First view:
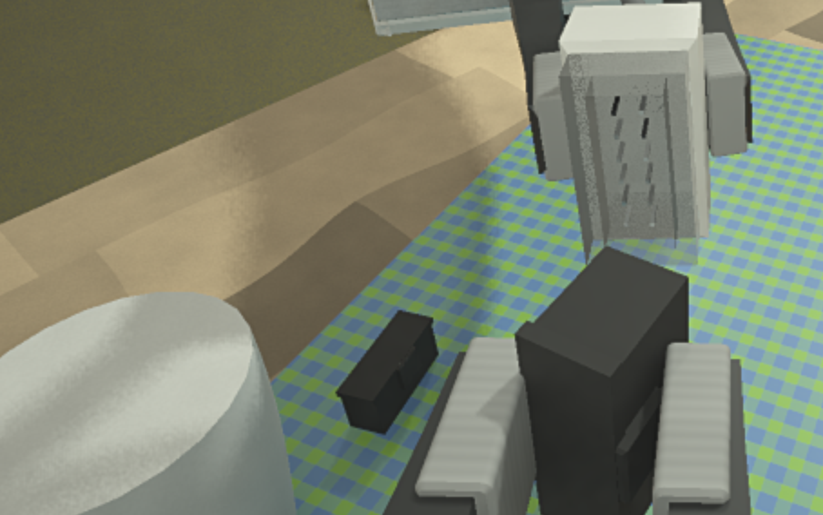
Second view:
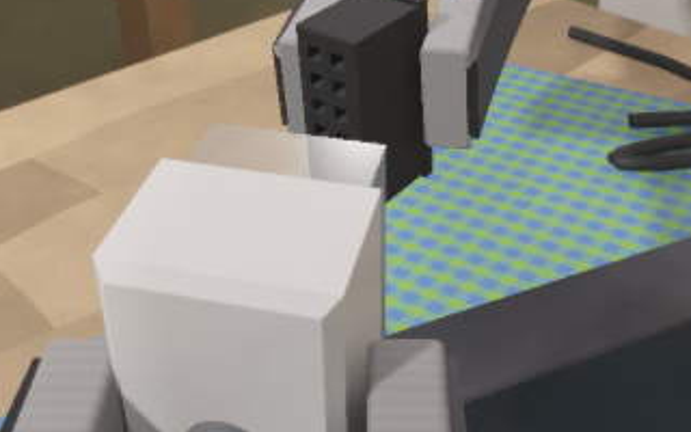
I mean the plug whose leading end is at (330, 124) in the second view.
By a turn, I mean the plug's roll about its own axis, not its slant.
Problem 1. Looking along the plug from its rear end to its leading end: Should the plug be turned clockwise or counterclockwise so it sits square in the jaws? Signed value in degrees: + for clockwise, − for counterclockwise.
1

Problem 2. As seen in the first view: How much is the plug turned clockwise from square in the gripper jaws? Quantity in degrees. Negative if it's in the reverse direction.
-1
